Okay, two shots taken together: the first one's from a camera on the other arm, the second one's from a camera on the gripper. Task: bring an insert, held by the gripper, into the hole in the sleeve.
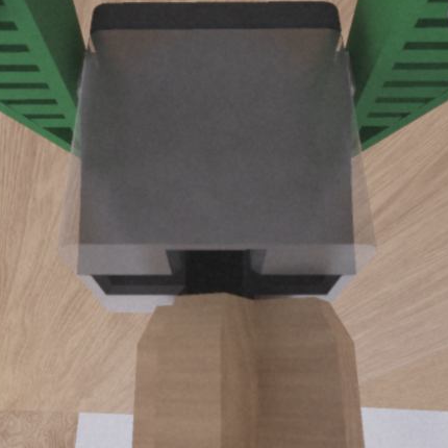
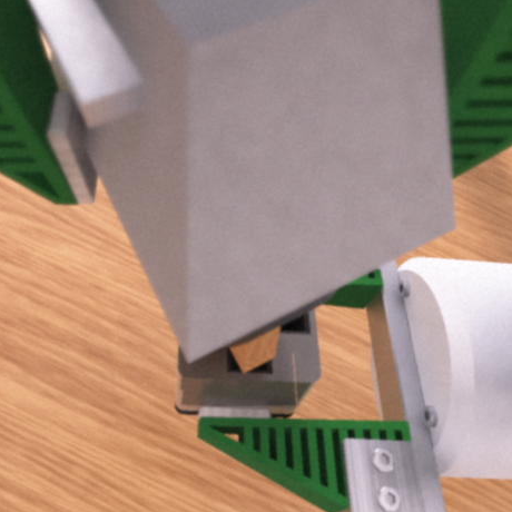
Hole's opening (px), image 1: [216, 285]
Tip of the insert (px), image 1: [240, 304]
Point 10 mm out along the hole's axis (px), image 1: [216, 377]
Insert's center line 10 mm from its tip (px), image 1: [242, 392]
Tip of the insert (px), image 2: [230, 321]
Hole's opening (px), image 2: [248, 311]
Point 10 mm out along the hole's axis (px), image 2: [254, 292]
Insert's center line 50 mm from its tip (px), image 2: [229, 192]
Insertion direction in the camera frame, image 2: [-0.07, 0.58, 0.81]
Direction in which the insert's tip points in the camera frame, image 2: [0.03, 0.59, 0.81]
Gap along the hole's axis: 1.2 mm
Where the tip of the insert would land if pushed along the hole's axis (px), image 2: [230, 323]
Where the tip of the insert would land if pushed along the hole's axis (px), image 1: [240, 294]
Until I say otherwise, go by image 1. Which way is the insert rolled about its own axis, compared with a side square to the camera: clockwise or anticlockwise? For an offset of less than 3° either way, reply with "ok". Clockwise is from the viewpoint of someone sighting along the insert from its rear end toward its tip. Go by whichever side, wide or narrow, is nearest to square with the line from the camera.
Anticlockwise
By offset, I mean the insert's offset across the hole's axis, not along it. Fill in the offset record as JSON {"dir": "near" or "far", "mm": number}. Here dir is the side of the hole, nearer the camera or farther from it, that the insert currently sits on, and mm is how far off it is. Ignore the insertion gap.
{"dir": "far", "mm": 4.3}
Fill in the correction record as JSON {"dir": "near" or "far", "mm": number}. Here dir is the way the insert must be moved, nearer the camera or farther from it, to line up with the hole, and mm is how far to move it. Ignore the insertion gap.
{"dir": "near", "mm": 4.3}
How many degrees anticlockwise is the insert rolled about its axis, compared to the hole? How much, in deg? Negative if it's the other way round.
27
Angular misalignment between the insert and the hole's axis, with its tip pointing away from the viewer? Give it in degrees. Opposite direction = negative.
-6
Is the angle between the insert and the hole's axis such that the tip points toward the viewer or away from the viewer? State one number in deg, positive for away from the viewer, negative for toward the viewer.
-6
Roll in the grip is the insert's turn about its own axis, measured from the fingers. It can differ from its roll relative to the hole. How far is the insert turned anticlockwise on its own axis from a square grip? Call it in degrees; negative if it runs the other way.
27
